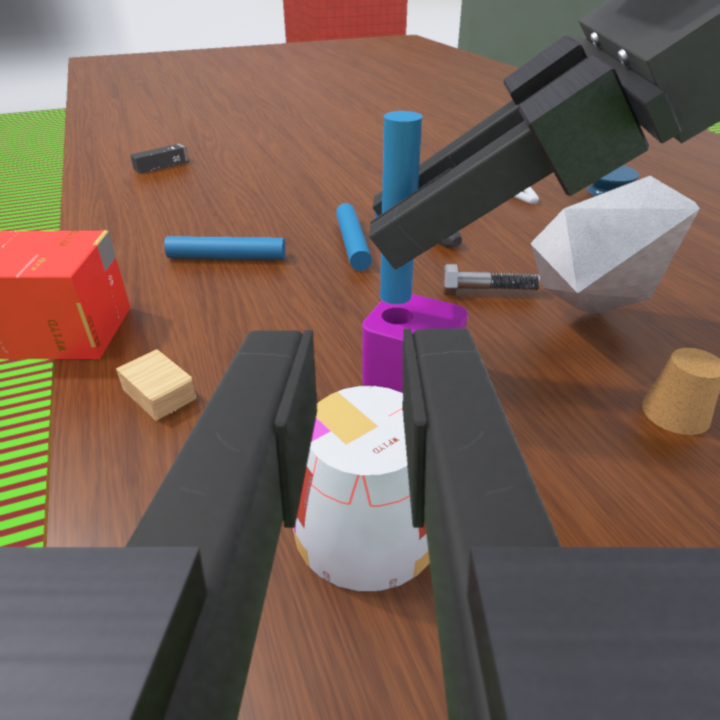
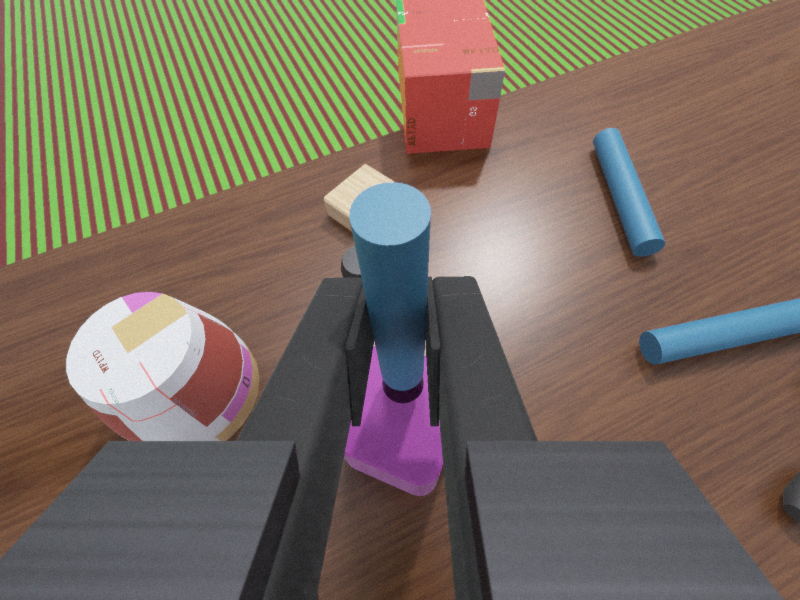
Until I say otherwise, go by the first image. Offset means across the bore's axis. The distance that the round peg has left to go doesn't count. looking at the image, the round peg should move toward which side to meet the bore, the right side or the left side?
the right side
